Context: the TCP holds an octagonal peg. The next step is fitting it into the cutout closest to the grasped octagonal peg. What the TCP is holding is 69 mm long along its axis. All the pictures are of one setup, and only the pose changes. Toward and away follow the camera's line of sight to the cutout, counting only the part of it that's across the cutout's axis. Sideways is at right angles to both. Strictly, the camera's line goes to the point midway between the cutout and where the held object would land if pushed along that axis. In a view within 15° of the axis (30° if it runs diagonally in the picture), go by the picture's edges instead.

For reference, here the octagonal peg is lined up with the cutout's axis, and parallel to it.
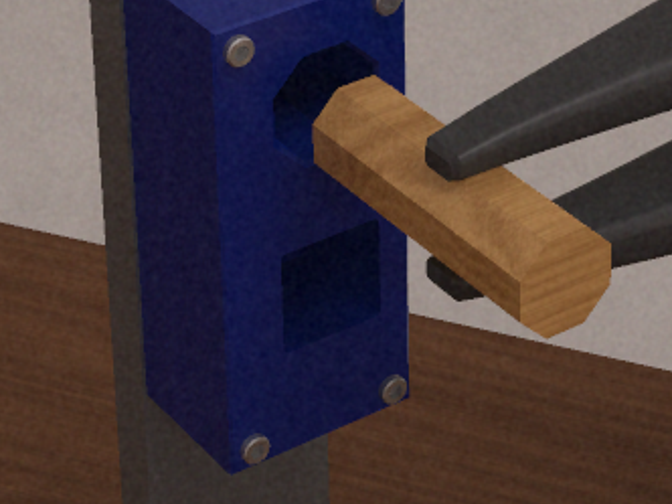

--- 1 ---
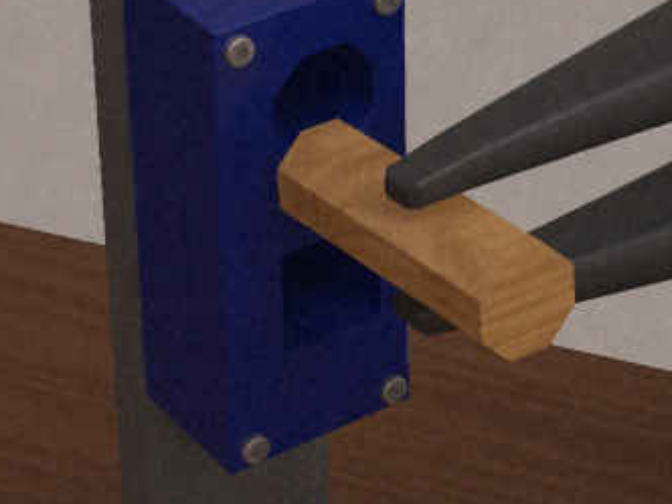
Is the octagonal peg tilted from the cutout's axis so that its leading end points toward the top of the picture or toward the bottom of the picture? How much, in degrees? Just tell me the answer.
Down, 4 deg
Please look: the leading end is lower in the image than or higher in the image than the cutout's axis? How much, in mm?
Lower, 12 mm

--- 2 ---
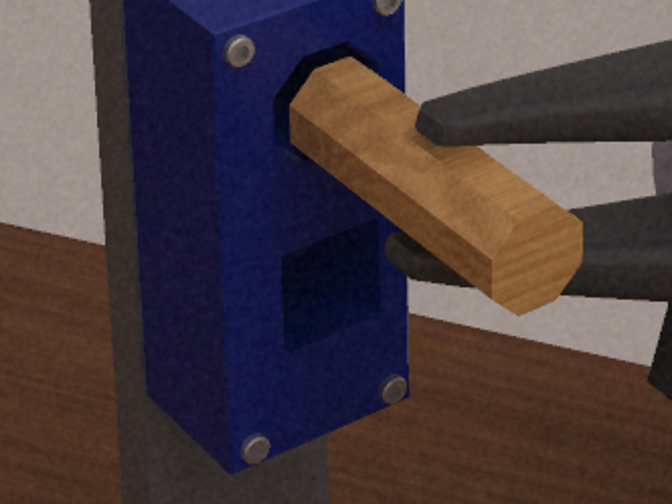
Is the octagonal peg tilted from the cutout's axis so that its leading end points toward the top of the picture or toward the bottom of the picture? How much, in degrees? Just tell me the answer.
0 deg
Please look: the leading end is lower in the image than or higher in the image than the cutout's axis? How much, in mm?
0 mm

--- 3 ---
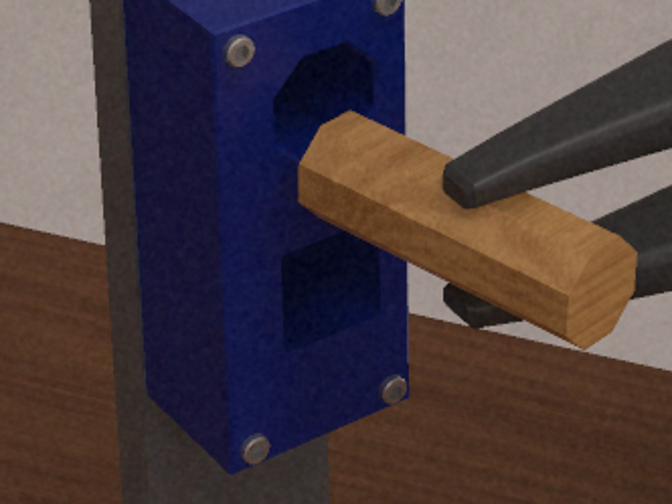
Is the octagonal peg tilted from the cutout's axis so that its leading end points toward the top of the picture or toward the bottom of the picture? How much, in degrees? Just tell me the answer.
Down, 10 deg
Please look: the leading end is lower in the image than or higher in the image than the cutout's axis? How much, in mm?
Lower, 9 mm

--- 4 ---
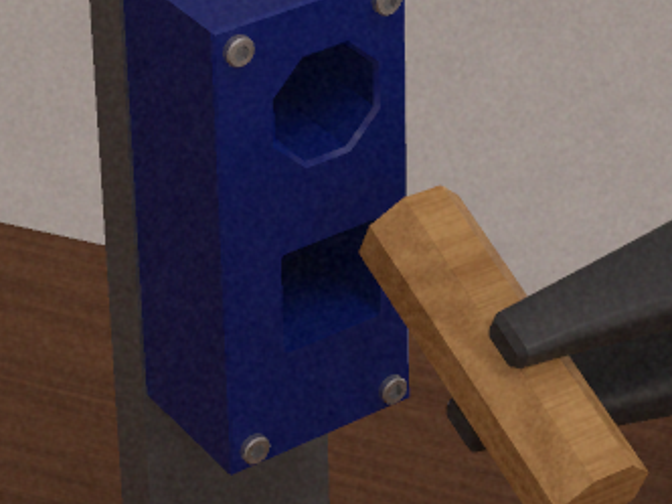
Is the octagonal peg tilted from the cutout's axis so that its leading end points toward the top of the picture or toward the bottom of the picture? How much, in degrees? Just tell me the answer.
Up, 17 deg
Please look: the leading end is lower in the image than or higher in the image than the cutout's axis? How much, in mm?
Lower, 9 mm

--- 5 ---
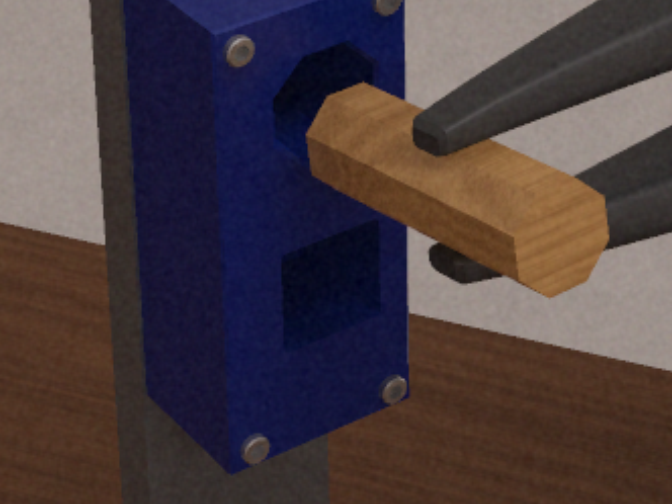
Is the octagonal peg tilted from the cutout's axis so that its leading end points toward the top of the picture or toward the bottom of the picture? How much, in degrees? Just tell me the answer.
Down, 7 deg
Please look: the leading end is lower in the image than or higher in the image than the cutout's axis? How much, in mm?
Lower, 2 mm

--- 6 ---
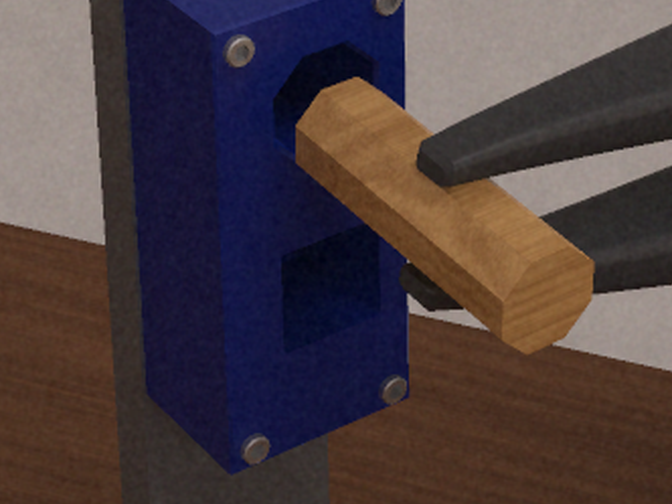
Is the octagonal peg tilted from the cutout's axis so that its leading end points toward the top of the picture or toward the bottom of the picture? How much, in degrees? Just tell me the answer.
Up, 2 deg
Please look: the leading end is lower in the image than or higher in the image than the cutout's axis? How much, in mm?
Lower, 2 mm
